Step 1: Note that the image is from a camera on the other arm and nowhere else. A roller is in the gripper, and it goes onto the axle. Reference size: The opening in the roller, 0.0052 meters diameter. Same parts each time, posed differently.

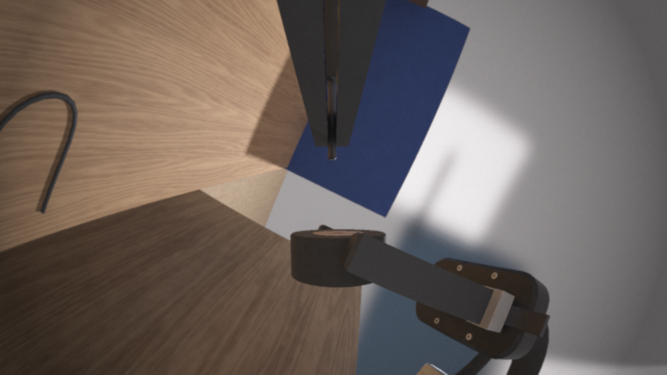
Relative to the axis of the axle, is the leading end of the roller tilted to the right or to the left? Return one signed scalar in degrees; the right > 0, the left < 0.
0

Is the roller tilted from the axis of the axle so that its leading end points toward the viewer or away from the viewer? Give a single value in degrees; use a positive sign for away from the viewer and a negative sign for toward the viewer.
0

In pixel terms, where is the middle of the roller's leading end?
(338, 232)

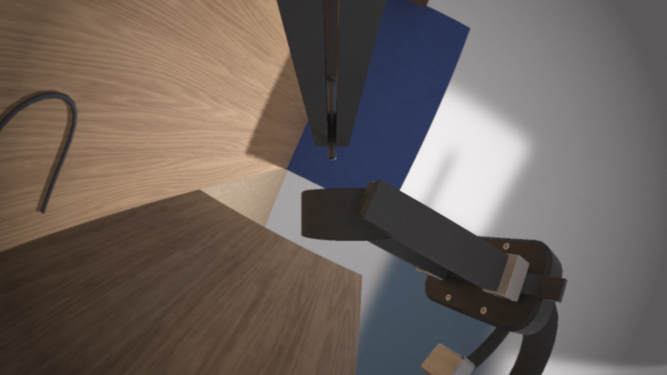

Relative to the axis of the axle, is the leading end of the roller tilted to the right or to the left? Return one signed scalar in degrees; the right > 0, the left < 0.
0

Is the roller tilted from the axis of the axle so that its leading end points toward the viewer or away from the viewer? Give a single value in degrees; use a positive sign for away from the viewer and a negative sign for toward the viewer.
0

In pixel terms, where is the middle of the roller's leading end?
(350, 191)

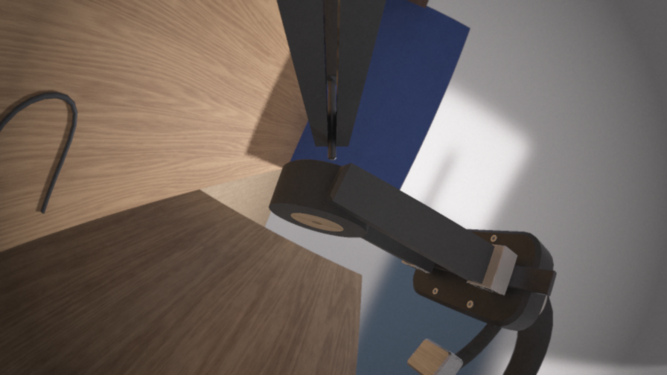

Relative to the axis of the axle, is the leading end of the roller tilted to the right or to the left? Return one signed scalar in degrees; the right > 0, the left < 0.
15

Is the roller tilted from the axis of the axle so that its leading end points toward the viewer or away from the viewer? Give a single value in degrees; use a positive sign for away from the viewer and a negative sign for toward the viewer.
16

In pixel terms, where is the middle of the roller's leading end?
(328, 183)

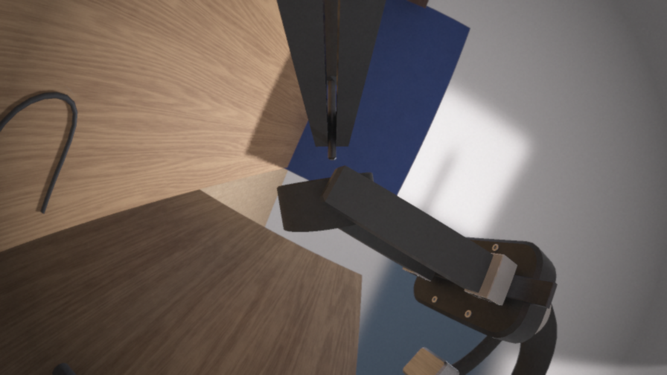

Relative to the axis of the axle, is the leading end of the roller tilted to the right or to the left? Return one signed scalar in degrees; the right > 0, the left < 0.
-9

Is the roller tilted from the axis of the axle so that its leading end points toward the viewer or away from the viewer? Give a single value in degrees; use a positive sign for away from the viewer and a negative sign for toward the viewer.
-6

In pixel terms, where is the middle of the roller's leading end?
(324, 179)

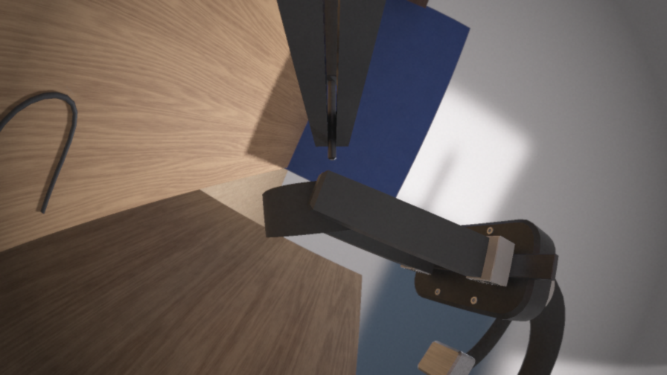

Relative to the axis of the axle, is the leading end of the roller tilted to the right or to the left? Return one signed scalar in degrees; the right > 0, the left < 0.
-6

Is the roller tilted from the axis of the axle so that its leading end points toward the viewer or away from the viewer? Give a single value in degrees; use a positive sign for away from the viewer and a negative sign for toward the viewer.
4

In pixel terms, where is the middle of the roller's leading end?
(310, 189)

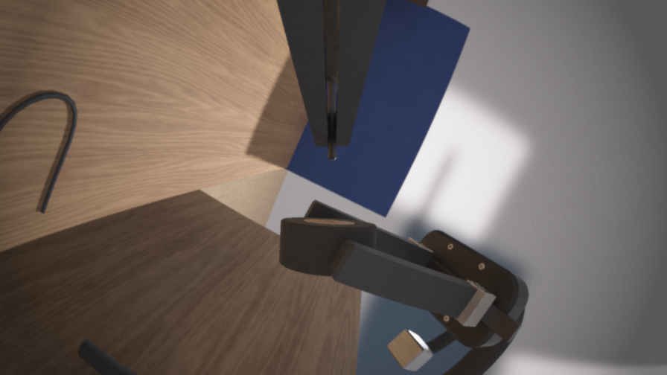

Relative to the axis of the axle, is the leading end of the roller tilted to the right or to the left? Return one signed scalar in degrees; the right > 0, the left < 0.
4

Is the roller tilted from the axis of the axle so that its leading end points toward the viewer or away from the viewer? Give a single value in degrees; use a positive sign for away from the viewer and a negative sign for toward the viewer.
-2

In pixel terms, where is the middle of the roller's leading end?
(328, 221)

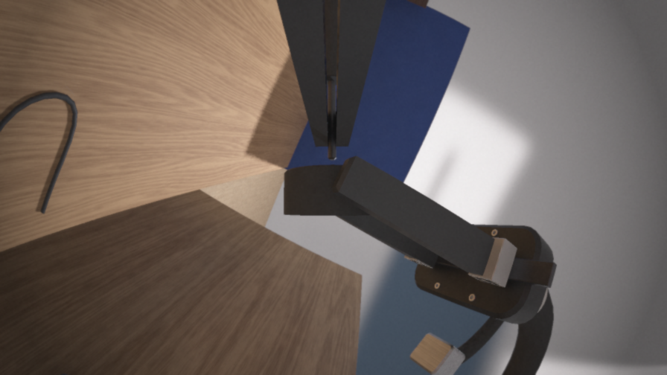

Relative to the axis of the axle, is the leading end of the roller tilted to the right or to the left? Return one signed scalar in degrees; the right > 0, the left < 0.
0

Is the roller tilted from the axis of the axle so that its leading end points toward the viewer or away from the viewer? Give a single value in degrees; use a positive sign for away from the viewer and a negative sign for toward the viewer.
0

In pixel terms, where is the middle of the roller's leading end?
(332, 172)
